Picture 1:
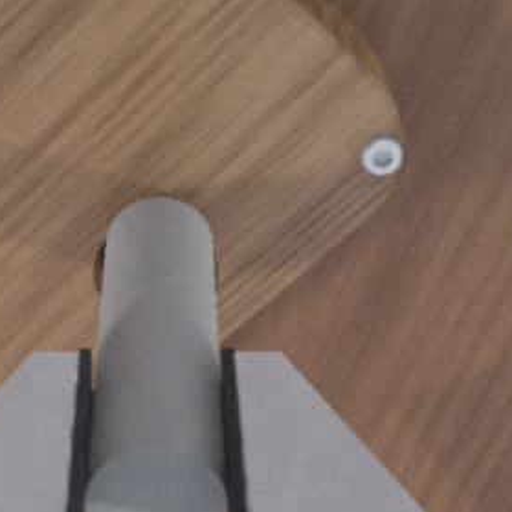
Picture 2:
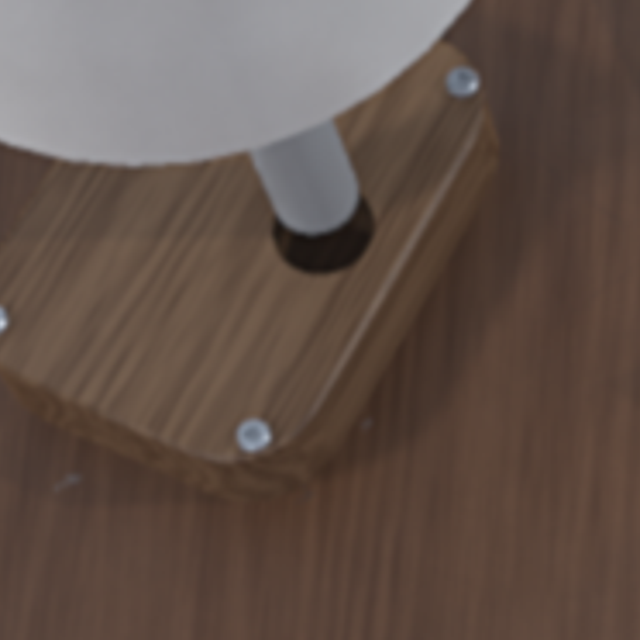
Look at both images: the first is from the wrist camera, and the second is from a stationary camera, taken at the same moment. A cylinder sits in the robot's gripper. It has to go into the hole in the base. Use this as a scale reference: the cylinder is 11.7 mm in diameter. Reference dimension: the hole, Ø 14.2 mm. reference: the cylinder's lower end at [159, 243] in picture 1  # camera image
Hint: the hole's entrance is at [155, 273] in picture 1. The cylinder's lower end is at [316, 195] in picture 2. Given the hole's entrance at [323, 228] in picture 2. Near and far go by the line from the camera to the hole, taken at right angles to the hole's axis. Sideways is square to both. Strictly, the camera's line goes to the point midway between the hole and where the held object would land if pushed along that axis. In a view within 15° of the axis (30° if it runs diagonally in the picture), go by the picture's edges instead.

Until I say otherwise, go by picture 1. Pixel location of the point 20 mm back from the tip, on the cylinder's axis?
[157, 355]
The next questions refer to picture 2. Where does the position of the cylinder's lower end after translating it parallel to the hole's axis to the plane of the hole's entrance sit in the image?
[317, 199]
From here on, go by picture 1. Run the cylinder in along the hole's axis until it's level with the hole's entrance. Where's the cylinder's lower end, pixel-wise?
[159, 237]
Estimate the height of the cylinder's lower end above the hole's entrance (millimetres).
1
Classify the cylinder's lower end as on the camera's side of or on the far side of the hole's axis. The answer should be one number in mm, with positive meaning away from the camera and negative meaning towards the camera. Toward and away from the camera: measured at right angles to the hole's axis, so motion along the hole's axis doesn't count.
-5
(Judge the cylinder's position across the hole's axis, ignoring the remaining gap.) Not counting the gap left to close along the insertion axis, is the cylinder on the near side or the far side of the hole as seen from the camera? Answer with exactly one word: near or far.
near
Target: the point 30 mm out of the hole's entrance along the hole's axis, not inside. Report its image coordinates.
[155, 458]
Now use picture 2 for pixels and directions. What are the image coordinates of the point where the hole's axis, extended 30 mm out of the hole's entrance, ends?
[278, 118]
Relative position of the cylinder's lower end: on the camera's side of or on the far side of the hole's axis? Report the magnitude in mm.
5 mm to the far side
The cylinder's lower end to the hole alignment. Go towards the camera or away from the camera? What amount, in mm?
5 mm towards
